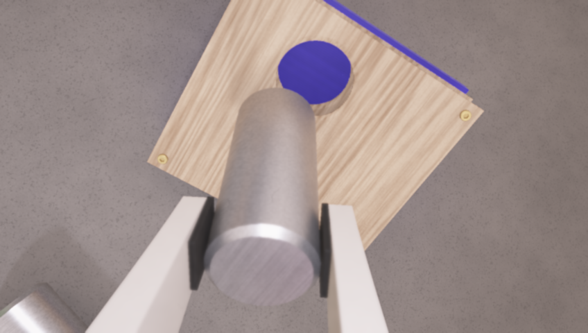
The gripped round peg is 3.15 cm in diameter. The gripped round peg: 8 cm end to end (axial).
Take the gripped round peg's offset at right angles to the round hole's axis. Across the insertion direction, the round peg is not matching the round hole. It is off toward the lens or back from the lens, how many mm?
Back from the lens, 14.5 mm.
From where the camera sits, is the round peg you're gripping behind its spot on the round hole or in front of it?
Behind
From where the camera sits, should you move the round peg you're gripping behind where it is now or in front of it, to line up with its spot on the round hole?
In front
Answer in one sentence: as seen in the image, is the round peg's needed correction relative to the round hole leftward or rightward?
Its needed correction is rightward.
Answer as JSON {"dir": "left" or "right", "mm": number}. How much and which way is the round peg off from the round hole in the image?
{"dir": "left", "mm": 14.3}
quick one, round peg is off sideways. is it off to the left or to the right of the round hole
to the left
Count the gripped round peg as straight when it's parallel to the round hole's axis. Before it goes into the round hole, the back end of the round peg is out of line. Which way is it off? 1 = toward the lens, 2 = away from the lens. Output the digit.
2
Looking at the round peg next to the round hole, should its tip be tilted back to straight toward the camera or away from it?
Its tip should be tilted back away from the camera.
